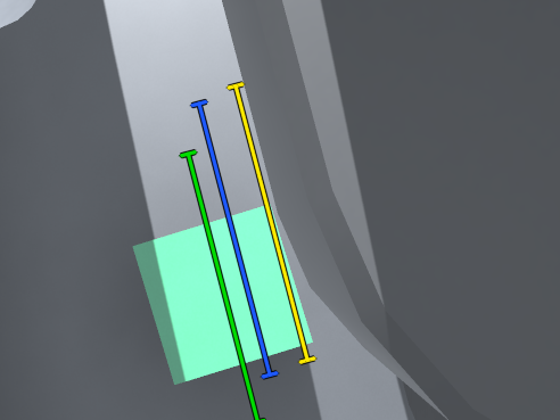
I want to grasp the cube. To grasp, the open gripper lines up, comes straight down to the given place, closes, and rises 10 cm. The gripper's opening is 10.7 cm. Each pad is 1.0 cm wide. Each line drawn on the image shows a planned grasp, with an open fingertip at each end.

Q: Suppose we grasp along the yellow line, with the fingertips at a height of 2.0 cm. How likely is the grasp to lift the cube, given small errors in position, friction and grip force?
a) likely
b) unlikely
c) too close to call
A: b
